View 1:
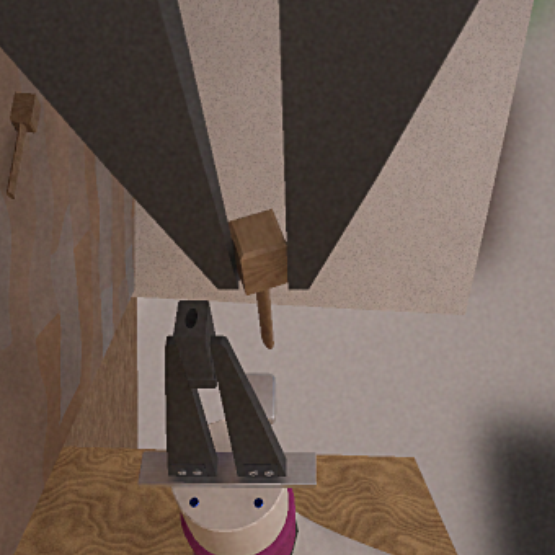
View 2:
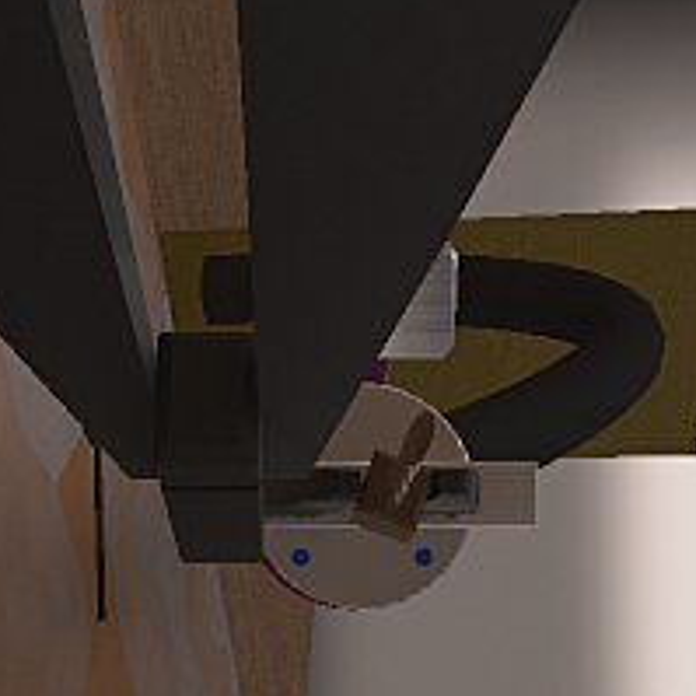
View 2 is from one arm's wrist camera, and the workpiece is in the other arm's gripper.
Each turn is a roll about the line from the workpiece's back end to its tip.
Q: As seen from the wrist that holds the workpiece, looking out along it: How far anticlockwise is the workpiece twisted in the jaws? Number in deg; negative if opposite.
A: 20

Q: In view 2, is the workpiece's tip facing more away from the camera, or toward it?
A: Toward
